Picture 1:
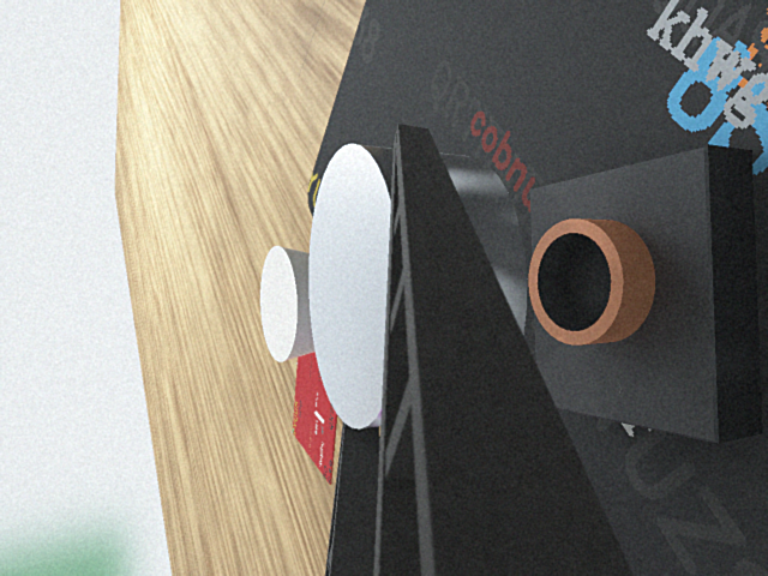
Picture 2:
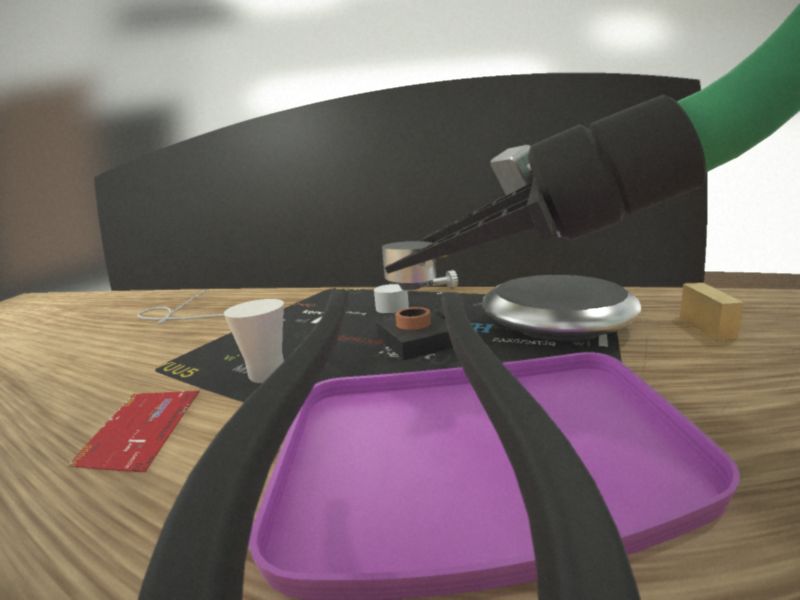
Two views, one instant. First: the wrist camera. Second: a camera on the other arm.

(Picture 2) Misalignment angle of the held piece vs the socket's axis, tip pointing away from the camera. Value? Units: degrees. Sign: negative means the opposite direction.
-0.4
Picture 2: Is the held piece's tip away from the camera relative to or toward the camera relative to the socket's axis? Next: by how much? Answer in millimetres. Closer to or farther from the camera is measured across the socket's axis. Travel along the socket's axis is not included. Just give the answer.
0 mm
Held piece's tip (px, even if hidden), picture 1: [499, 283]
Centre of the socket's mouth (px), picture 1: [571, 282]
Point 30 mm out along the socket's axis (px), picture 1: [445, 285]
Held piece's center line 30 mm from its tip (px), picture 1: [352, 286]
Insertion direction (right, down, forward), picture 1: [0.88, -0.02, 0.47]
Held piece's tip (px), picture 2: [410, 288]
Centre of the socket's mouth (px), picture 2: [412, 312]
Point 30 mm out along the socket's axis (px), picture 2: [409, 271]
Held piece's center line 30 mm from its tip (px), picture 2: [407, 246]
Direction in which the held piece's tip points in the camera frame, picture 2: [0.08, 0.96, 0.26]
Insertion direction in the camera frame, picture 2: [0.08, 0.96, 0.27]
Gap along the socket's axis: 18 mm
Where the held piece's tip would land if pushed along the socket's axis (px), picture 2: [412, 312]
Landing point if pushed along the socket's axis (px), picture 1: [571, 281]
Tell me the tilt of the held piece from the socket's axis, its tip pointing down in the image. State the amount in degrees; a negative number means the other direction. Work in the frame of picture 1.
0.3
